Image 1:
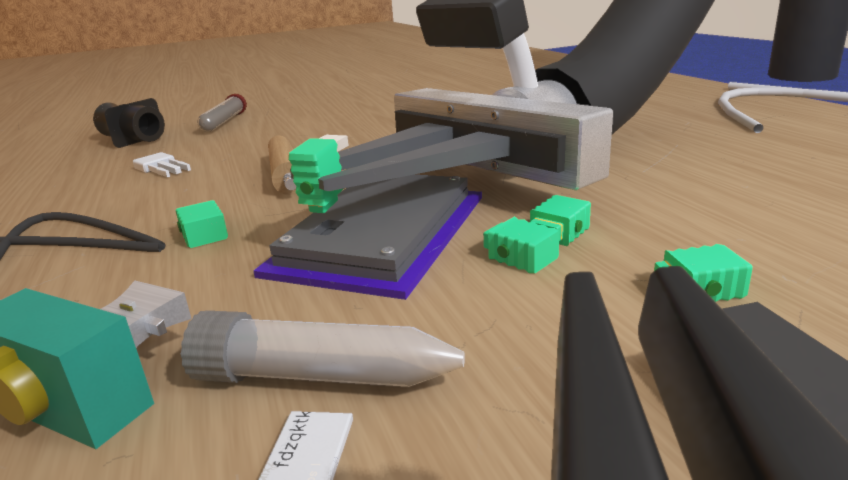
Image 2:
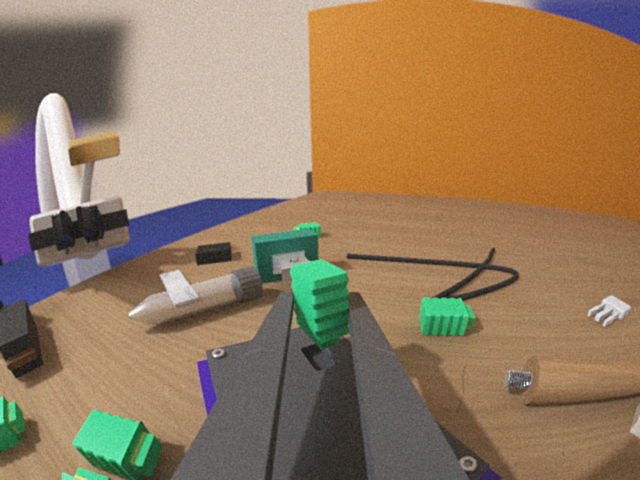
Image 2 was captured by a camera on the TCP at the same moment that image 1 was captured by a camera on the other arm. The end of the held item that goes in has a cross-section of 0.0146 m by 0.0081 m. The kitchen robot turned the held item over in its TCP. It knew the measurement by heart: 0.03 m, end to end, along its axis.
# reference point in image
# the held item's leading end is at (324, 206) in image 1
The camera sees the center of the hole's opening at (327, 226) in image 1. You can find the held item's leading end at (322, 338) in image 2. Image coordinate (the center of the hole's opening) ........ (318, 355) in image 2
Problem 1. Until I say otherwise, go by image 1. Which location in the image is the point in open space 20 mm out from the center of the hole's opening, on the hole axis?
(321, 187)
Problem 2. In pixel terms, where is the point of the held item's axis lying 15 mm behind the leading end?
(318, 176)
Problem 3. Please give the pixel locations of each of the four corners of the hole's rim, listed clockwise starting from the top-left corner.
(308, 233), (326, 219), (345, 220), (328, 235)
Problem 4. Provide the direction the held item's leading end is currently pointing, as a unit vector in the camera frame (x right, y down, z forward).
[0.09, 0.88, 0.47]
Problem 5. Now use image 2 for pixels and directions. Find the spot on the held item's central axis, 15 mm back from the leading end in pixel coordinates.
(319, 305)
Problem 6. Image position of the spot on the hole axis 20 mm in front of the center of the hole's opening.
(317, 316)
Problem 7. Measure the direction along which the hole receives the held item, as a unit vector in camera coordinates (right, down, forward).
[0.03, 0.96, 0.29]
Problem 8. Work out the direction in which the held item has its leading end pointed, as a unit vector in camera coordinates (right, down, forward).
[0.06, 0.97, 0.23]
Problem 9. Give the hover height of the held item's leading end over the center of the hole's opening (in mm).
10
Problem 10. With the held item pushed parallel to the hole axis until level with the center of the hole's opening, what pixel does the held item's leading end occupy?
(322, 356)
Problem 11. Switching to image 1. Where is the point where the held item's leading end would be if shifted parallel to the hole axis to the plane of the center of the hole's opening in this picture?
(327, 225)
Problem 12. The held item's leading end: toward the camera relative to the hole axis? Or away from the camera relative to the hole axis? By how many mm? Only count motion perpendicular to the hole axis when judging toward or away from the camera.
2 mm away
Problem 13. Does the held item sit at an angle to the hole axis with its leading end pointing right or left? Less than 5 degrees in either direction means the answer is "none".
none
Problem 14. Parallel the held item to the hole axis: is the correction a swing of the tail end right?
yes
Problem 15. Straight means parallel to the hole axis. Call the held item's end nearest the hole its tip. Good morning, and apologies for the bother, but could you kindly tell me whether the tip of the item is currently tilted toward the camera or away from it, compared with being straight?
Away
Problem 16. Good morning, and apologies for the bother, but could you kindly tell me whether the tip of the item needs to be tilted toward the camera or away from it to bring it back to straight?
Toward
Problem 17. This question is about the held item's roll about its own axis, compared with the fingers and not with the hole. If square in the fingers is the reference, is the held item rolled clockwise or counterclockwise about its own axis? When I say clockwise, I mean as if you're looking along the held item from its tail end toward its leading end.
counterclockwise
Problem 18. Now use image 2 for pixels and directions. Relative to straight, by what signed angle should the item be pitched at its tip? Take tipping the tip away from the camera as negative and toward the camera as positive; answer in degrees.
-3.7°
